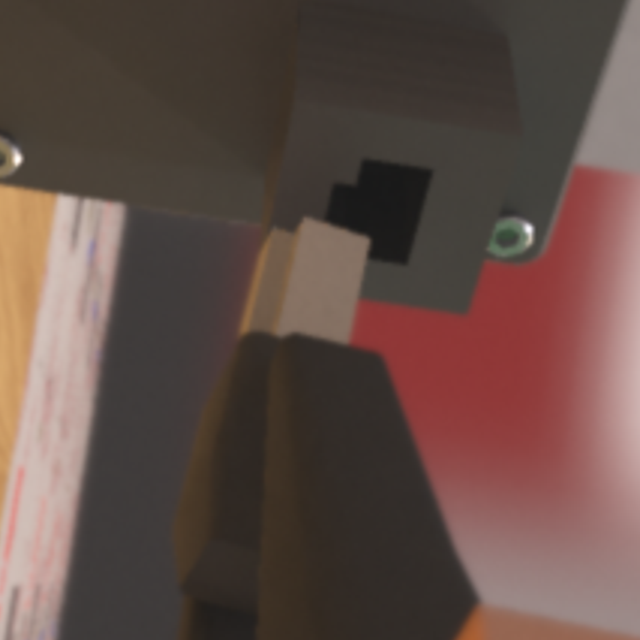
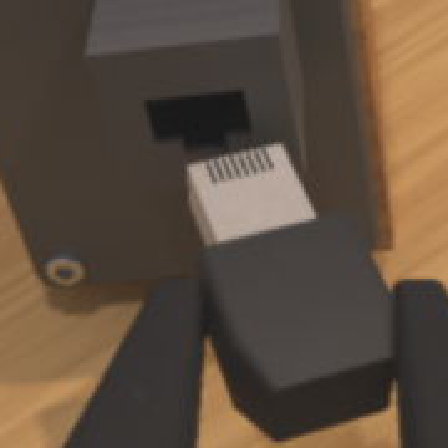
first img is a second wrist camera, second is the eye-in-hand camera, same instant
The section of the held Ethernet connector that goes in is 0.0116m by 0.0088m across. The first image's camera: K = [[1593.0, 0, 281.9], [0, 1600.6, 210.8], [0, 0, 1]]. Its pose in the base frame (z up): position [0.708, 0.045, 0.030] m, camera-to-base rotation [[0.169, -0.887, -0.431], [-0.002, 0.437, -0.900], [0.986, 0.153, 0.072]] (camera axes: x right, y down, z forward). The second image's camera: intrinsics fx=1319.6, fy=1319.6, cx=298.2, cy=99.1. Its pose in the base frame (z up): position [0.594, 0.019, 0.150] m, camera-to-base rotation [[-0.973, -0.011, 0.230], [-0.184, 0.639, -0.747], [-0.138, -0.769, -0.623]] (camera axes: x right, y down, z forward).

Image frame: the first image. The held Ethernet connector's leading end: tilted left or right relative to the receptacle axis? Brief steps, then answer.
Leading end at [320, 257]
30 mm back along its center line: [256, 538]
If it were straight, that would be at [314, 484]
The difference has a component of 61.3 px left
At about 11.82 px/mm, that's 61.3 / 11.82 = 5.2 mm
Its rear end leans asin(5.2 / 30) = 10° that way, so its leading end points right
Answer: Right
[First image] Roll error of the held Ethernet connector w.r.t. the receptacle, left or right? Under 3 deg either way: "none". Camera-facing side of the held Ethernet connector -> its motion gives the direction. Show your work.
Across its leading end, its midline runs from [277, 243] to [362, 271]
Matched to the receptacle, that would run from [276, 246] to [364, 267]
So it's rolled about 8° right
Answer: Right
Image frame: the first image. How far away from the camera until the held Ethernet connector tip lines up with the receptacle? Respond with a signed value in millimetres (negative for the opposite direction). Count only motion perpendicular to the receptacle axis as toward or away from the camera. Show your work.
The first image: leading end at [320, 257], receptacle at [385, 213]
The second image: leading end at [234, 172], receptacle at [198, 117]
Let g be the gap along the axis, d the offset away from the first image's camera, and s the offset to the right in the first image
s ≈ -6.4 mm
In the first image it looks 4.1 mm out along the axis: 0.6 g + 0.8 d + 0.03 s = 4.1
In the second image it looks 6.3 mm out along the axis: 0.64 g - 0.33 d - 0.69 s = 6.3
Solving: g = 4.1 mm, d = 2.3 mm
Answer: -2.3
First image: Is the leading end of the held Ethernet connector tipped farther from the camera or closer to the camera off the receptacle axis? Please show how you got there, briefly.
If it were straight, the held Ethernet connector would be seen about 38° from end-on
It's seen about 56° from end-on
Its rear end leans 56 - 38 = 18° farther from the camera, so its leading end points closer to the camera
Answer: Closer
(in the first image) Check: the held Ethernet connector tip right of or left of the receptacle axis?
Left
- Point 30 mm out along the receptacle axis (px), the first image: [391, 429]
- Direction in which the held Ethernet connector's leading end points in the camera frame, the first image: [0.20, -0.79, 0.58]
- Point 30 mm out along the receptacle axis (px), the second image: [183, 305]
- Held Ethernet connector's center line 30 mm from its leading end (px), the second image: [319, 369]
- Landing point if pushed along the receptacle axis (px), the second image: [235, 150]
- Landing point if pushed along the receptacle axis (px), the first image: [320, 231]
